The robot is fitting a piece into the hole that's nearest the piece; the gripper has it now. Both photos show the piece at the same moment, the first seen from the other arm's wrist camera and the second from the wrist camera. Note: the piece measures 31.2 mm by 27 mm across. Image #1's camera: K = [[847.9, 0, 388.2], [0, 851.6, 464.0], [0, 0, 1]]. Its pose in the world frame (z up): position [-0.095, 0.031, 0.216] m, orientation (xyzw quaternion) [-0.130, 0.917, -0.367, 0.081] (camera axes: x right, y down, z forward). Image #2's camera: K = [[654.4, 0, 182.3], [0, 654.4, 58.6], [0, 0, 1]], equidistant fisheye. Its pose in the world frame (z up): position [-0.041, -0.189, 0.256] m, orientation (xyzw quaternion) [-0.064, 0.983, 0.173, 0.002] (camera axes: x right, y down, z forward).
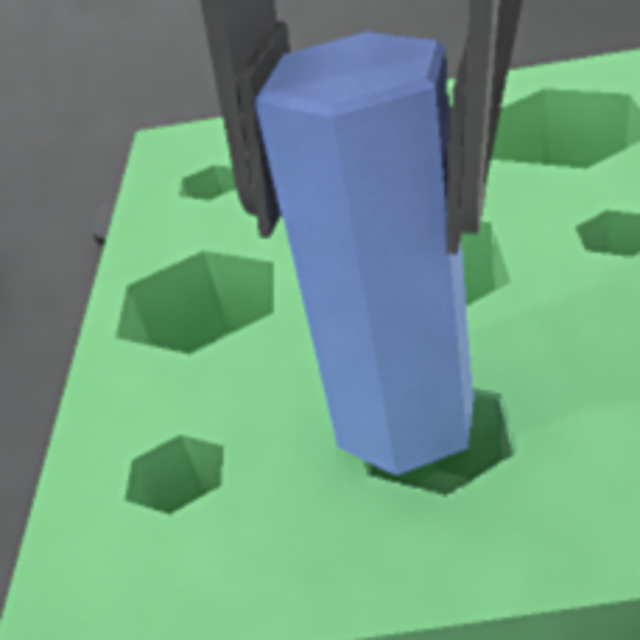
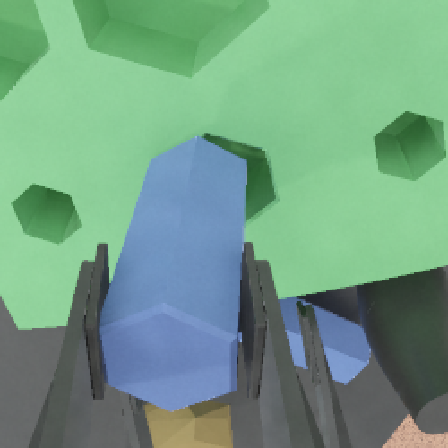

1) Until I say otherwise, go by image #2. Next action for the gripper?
Turn the piece 13° counterclockwise, as seen from its rear end. Move the piece 6.5 mm right and 0.9 mm farther from the camera. Then guide it straight in.
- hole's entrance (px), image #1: [436, 433]
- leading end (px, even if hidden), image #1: [407, 425]
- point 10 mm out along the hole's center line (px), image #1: [432, 397]
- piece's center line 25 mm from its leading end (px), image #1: [392, 328]
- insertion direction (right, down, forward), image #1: [0.12, 0.69, 0.72]
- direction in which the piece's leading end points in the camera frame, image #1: [0.13, 0.71, 0.69]
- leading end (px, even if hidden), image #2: [199, 182]
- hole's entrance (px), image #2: [221, 185]
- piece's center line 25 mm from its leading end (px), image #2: [190, 230]
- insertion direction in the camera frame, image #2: [0.09, -0.36, 0.93]
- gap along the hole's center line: 0.6 mm
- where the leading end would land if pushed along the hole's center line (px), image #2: [199, 181]
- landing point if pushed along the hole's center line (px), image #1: [407, 427]
